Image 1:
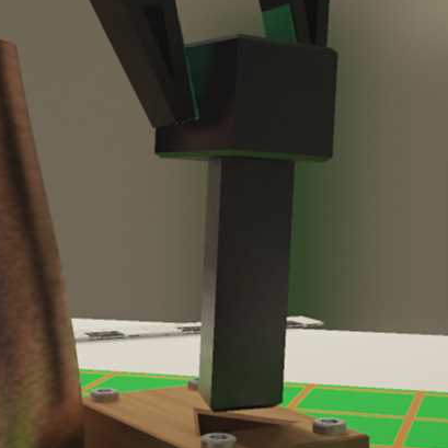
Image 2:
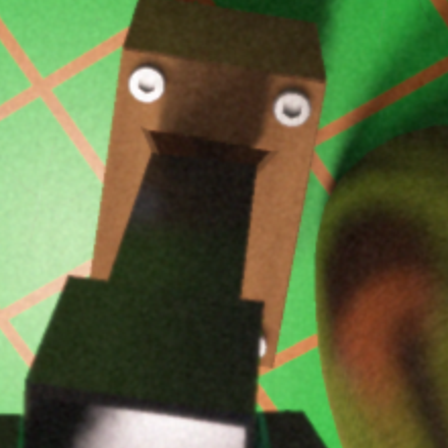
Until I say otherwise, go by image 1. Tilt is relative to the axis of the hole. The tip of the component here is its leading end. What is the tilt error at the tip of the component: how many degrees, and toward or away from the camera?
3° toward the camera

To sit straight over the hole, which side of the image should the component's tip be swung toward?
Right

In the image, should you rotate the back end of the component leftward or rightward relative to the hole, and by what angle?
Leftward, 3°

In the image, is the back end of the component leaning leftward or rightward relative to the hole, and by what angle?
Rightward, 3°
